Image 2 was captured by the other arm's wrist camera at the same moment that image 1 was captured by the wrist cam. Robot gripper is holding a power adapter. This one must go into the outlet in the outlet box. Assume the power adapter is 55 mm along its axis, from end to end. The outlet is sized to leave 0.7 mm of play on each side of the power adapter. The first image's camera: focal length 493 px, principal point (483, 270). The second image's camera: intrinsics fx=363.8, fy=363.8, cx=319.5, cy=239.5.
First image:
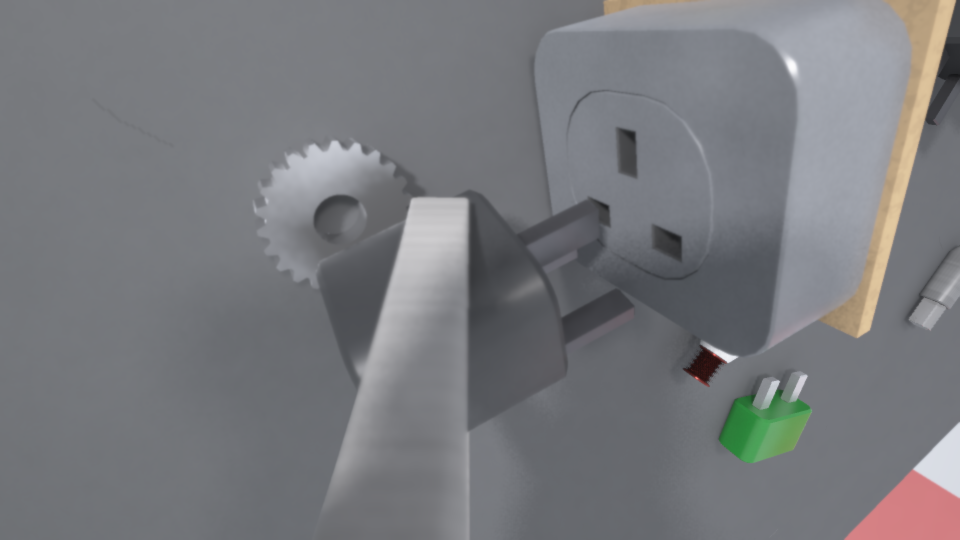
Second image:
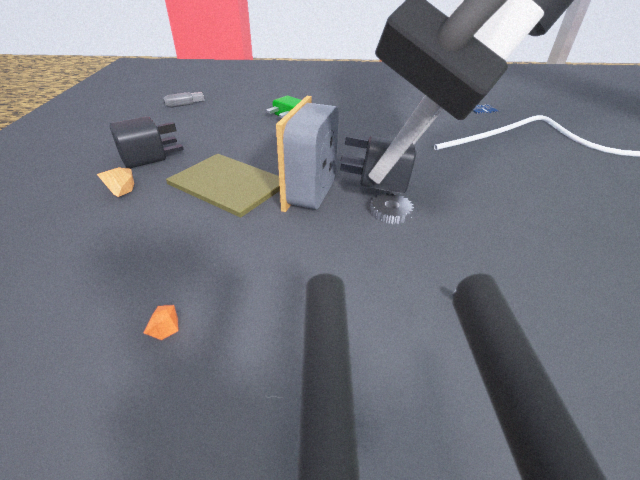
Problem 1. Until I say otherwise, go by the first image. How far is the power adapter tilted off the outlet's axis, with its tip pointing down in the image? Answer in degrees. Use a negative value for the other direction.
-4
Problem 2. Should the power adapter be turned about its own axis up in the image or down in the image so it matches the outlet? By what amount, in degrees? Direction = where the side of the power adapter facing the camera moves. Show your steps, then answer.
Across its tip, its midline runs from (561, 208) to (637, 283)
Matched to the outlet, that would run from (564, 220) to (635, 270)
So it's rolled about 15° down in the image
Final answer: Up, 15°
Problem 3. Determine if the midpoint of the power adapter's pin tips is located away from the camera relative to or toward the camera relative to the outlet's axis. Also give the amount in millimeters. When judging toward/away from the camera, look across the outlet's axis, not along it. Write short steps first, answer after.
The first image: tip at (596, 242), outlet at (628, 186)
The second image: tip at (342, 156), outlet at (327, 159)
Let g be the gap along the axis, d the offset away from the first image's camera, and s the offset downward in the first image
s ≈ 8.4 mm
In the first image it looks 10.4 mm out along the axis: 0.81 g + 0.59 d - 0.03 s = 10.4
In the second image it looks -4.6 mm across the axis (down is positive): 0.51 d - 0.86 s = -4.6
Solving: g = 9.4 mm, d = 5.1 mm
Final answer: Away, 5.1 mm
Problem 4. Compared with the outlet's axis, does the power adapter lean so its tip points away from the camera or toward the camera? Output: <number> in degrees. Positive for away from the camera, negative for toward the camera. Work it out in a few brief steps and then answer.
If it were straight, the power adapter would be seen about 60° from end-on
It's seen about 69° from end-on
Its back end leans 69 - 60 = 9° away from the camera, so its tip points toward the camera
Final answer: -9
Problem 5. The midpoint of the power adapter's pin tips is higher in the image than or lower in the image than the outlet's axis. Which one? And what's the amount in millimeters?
Lower, 8.4 mm
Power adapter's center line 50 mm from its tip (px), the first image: (388, 350)
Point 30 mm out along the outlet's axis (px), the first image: (507, 236)
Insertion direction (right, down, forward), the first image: [0.88, -0.38, 0.30]
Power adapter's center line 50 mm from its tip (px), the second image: (403, 167)
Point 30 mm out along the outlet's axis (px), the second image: (364, 165)
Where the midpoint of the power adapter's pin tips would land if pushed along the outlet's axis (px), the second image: (330, 154)
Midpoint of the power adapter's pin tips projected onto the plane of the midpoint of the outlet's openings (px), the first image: (630, 227)
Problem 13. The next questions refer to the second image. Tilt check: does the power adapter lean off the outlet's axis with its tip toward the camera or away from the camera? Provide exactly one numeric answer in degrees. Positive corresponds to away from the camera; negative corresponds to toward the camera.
-9
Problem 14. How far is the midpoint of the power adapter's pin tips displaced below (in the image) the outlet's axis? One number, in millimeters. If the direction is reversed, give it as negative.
-4.6
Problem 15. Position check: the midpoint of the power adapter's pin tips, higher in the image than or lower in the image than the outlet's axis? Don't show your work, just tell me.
Higher
